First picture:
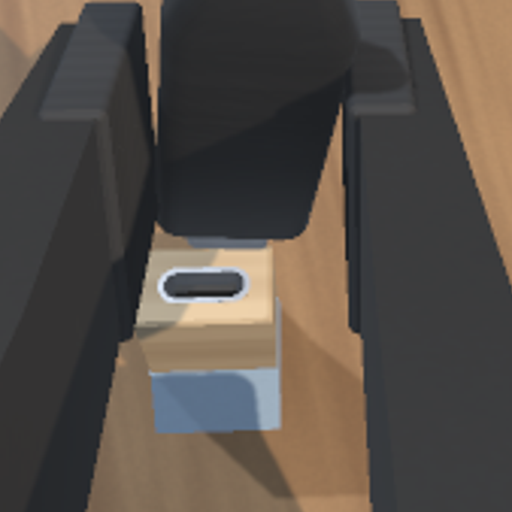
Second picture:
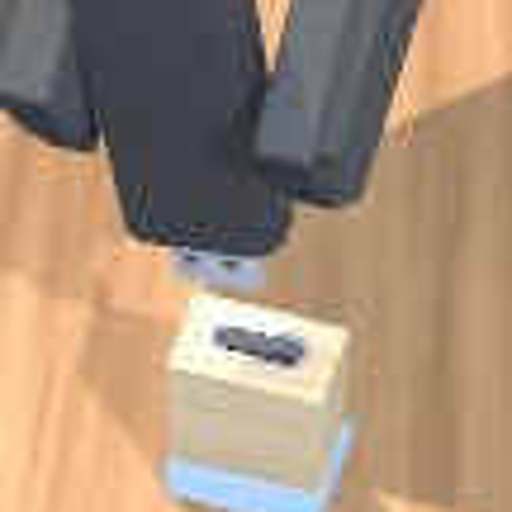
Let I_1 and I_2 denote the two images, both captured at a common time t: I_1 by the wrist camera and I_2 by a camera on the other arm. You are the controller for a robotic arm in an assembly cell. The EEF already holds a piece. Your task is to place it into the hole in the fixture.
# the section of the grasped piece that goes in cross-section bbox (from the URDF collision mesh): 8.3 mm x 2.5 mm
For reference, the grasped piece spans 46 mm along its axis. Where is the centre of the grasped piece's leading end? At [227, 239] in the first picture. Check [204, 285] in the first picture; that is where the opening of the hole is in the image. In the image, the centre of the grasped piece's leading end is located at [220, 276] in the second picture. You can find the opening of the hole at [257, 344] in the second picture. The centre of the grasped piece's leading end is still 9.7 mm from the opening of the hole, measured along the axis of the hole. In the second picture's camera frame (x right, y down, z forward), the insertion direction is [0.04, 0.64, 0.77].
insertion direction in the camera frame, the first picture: [-0.06, 0.52, 0.85]
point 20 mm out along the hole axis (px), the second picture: [258, 203]
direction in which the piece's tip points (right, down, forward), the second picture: [0.17, 0.67, 0.73]
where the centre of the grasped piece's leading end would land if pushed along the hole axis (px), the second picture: [220, 342]
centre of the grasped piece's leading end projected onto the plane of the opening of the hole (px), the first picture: [234, 277]
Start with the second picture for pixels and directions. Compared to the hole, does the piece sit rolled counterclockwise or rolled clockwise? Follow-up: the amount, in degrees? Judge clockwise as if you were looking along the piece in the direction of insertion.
0°
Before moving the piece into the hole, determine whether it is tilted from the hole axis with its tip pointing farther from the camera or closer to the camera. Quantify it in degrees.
closer, 3°
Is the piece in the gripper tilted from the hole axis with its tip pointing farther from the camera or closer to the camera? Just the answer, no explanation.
closer
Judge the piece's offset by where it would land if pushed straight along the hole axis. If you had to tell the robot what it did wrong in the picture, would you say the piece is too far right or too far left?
I'd say it's too far left.
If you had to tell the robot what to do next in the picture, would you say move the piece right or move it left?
I'd say move it right.
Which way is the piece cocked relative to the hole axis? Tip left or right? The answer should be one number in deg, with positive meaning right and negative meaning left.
8
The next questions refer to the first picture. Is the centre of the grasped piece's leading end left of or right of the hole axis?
right
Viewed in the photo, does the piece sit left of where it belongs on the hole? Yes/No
No
